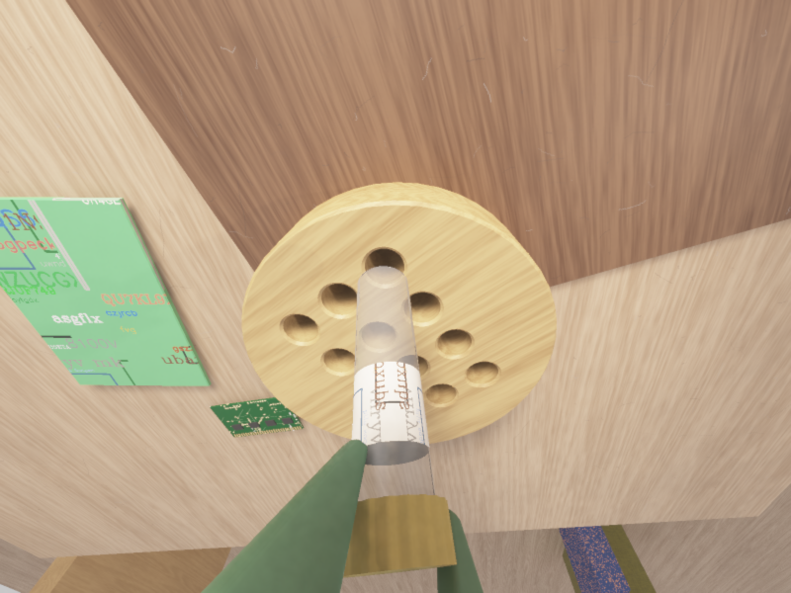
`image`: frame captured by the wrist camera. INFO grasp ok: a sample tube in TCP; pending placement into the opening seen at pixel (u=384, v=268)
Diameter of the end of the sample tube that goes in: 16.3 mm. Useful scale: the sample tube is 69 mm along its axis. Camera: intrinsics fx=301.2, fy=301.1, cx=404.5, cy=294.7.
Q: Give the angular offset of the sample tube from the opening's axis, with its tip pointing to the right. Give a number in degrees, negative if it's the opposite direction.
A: -7.4

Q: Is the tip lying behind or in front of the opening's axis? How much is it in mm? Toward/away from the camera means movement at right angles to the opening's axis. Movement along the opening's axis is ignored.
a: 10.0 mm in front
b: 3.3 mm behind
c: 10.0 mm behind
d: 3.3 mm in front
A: a

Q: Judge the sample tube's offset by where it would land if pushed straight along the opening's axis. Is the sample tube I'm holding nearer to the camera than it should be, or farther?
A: It's nearer than it should be.

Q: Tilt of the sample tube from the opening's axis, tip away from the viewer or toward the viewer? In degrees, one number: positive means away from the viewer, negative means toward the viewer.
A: -14.0

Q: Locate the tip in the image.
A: (382, 283)

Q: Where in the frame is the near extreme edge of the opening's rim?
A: (387, 250)

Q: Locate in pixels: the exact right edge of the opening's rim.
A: (404, 271)

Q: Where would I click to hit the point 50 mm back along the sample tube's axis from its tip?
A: (390, 448)

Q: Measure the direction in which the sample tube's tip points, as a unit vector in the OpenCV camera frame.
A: [-0.08, -0.72, 0.69]

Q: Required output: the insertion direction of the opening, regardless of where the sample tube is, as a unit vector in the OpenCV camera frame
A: [0.01, -0.52, 0.85]

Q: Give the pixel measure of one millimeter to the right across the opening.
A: 2.3

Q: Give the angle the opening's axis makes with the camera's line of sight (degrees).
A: 26.8°

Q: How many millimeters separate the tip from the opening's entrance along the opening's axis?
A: 30.6 mm

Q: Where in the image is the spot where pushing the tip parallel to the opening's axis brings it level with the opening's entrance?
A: (387, 247)

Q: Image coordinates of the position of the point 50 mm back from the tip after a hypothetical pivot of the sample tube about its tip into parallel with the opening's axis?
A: (364, 416)
